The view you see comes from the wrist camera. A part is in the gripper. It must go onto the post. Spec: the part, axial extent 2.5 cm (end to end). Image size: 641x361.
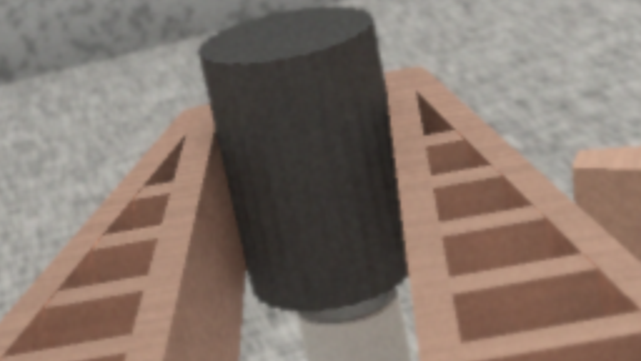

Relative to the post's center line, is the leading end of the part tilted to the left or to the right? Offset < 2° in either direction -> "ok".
ok
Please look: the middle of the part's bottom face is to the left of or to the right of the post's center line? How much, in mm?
0.7 mm left
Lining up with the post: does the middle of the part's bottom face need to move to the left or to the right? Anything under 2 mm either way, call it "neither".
neither
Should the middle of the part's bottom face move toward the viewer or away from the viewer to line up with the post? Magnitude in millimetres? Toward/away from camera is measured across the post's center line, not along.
0.1 mm toward
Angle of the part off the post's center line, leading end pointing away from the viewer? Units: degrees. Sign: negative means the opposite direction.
0
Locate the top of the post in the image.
[347, 299]
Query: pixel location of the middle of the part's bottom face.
[334, 273]
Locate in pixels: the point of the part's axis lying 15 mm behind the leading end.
[306, 133]
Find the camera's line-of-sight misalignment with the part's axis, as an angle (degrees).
66
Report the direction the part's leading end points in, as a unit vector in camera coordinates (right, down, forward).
[0.18, 0.92, 0.36]
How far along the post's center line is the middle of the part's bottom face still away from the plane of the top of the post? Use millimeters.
3.1 mm
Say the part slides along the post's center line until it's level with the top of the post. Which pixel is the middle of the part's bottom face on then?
[340, 300]
